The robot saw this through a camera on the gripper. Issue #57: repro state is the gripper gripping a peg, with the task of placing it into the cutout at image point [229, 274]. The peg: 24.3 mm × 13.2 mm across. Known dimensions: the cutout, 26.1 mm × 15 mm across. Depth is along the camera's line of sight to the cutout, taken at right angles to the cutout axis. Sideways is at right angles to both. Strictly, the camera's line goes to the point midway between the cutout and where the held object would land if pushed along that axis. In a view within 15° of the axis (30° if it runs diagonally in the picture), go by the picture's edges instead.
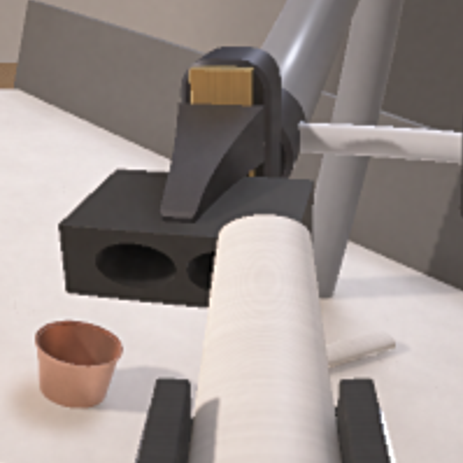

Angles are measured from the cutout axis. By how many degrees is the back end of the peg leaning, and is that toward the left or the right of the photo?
9°, toward the right.
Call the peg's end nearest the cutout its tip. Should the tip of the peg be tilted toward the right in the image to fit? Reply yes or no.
yes
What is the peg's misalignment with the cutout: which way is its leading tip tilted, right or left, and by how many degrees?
Left, 9 degrees
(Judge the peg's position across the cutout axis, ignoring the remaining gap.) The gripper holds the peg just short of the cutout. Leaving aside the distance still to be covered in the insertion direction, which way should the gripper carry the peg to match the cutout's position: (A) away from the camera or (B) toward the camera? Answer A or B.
A
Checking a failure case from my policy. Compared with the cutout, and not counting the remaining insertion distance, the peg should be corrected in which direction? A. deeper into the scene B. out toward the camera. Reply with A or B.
A
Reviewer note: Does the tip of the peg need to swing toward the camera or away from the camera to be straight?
The tip needs to swing 4° toward the camera.
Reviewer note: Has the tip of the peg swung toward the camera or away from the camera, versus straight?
The tip has swung 4° away from the camera.
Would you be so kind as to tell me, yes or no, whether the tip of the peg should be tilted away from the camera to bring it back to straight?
No
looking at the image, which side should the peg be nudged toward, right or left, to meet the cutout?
left
